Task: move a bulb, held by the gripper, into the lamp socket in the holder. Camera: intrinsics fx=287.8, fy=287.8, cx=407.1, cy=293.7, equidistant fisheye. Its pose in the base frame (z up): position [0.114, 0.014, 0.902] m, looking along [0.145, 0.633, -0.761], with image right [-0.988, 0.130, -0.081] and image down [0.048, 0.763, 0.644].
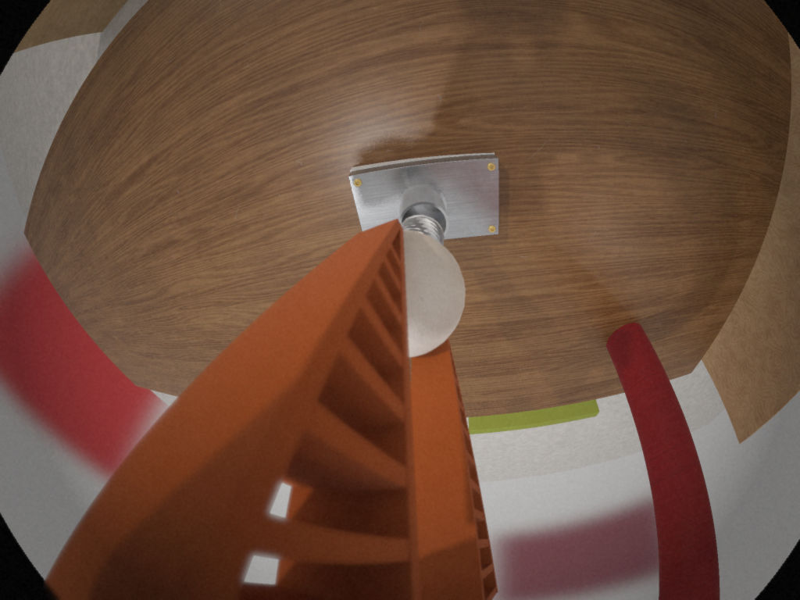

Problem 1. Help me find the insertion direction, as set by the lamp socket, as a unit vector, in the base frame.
[0.08, 0.00, -1.00]
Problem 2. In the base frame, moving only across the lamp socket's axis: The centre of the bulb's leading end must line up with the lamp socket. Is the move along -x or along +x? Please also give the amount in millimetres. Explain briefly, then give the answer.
Move right ≈ 2.0 mm, along [-1.00, 0.02, -0.08]
Move farther from the camera ≈ 1.4 mm, along [0.01, 1.00, 0.00]
x: 2.0 × -1.0 + 1.4 × 0.01 = -2.0 mm
=> -x, 2.0 mm
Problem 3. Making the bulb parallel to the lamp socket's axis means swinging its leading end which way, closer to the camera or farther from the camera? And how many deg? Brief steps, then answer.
Leading end at x=421, y=235
30 mm back along its center line: x=412, y=261
If it were straight, that would be at x=424, y=266
The difference has a component of 5.1 px closer to the camera
At about 1.82 px/mm, that's 5.1 / 1.82 = 2.8 mm
Its rear end leans asin(2.8 / 30) = 5° that way, so its leading end points farther from the camera
=> Closer, 5 degrees
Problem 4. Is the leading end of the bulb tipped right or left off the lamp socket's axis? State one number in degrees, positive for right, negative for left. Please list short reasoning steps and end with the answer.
Leading end at x=421, y=235
30 mm back along its center line: x=412, y=261
If it were straight, that would be at x=424, y=266
The difference has a component of 11.1 px left
At about 2.18 px/mm, that's 11.1 / 2.18 = 5.1 mm
Its rear end leans asin(5.1 / 30) = 10° that way, so its leading end points right
=> 10
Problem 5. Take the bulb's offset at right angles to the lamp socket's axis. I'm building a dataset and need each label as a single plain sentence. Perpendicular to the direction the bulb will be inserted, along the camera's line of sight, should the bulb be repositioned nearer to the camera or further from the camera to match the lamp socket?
It should be repositioned further from the camera.
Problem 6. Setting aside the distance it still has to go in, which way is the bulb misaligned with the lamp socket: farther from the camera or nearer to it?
Nearer
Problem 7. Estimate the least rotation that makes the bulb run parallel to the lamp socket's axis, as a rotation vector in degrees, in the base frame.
[-6, -10, 0]
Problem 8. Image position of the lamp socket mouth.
x=423, y=225
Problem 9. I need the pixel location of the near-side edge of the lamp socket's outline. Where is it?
x=421, y=204
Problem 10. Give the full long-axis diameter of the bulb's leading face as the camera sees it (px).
43 px
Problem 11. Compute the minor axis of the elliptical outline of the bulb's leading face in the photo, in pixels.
39 px
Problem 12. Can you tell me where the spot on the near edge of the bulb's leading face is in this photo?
x=419, y=215
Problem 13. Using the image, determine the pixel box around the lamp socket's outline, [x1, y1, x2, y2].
[401, 204, 446, 244]
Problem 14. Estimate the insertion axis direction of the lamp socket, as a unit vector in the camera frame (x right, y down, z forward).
[0.00, -0.64, 0.77]
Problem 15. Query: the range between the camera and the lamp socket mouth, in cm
17.3 cm
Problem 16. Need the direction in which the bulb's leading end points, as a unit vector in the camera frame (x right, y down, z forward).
[0.18, -0.57, 0.80]
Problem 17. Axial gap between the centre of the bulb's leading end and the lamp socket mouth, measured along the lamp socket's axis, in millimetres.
15.8 mm
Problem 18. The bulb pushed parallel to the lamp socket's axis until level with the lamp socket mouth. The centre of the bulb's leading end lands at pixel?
x=420, y=223
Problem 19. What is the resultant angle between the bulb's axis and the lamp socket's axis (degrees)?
11 degrees
